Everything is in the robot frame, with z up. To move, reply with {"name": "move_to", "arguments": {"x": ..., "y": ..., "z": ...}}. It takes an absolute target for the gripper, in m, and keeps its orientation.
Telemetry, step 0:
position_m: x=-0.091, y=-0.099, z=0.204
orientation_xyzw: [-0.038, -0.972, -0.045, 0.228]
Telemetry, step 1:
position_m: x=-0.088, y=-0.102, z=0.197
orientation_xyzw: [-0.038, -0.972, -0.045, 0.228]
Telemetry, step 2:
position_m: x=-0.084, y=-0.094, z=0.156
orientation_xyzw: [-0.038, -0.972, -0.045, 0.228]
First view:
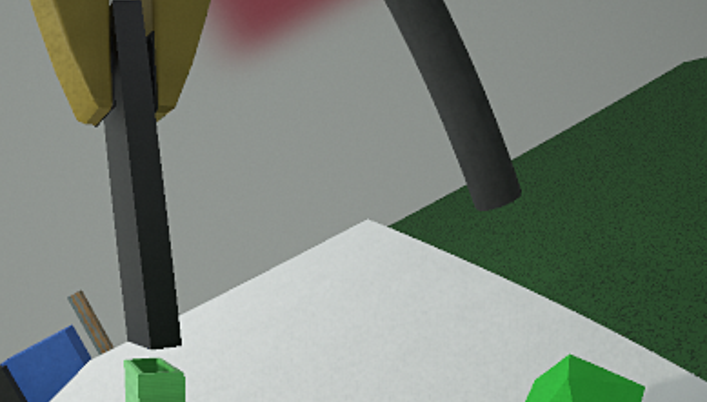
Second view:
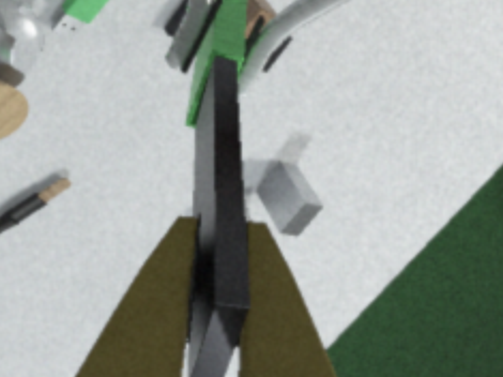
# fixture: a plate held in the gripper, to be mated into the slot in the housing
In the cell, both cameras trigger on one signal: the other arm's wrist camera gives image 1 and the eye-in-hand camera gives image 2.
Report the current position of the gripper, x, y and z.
x=-0.084, y=-0.094, z=0.156
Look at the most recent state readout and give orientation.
[-0.038, -0.972, -0.045, 0.228]
